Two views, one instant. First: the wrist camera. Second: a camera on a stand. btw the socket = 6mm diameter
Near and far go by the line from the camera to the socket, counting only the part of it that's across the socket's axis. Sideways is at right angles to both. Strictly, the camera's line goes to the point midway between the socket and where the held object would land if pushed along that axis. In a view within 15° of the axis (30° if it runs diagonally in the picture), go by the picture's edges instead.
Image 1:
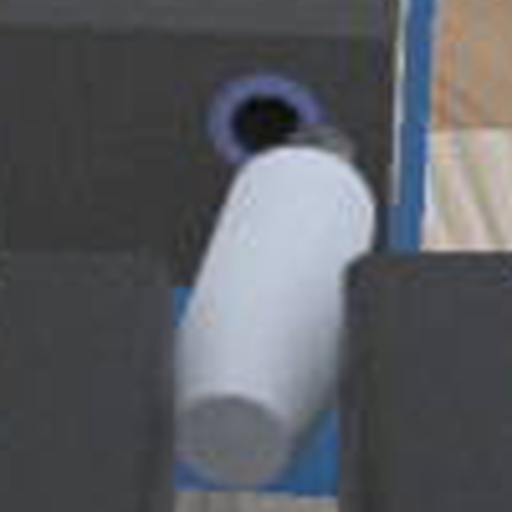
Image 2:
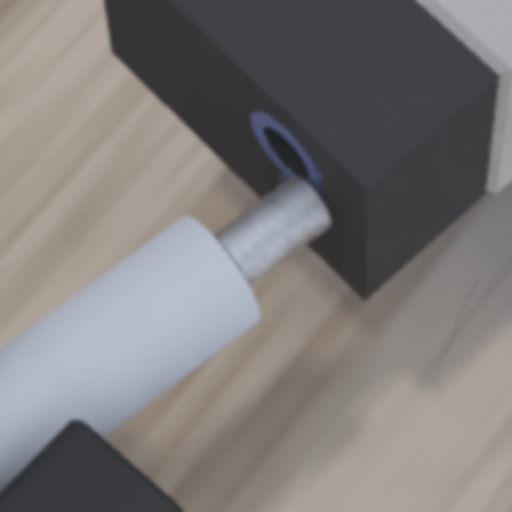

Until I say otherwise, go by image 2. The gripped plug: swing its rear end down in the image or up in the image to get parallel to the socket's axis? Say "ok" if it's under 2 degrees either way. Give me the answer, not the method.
Down
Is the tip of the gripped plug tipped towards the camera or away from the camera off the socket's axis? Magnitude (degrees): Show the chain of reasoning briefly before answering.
If it were straight, the gripped plug would be seen about 73° from end-on
It's seen about 74° from end-on
Its rear end leans 74 - 73 = 1° away from the camera, so its tip points towards the camera
Final answer: 1 degree towards
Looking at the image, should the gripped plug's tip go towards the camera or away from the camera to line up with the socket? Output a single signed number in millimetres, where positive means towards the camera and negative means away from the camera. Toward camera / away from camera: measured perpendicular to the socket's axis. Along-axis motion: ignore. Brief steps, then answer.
Image 2: tip at (318, 196), socket at (286, 153)
Image 1: tip at (320, 147), socket at (266, 126)
Let g be the gap along the axis, d the offset away from image 2's camera, and s the offset downward in image 2
s ≈ 4.7 mm
In image 2 it looks 0.3 mm out along the axis: 0.96 g + 0.29 d = 0.3
In image 1 it looks 0.8 mm out along the axis: 0.46 g + 0.88 d + 0.15 s = 0.8
Solving: g = 0.3 mm, d = -0.1 mm
Final answer: -0.1
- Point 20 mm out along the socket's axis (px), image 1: (241, 251)
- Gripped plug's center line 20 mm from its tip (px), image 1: (283, 273)
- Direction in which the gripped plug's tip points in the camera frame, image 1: [0.17, -0.45, 0.88]
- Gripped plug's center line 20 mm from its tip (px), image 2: (137, 329)
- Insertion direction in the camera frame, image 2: [0.73, -0.58, 0.37]
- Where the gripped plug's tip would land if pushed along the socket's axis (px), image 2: (321, 194)
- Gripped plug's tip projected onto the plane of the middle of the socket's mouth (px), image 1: (321, 145)
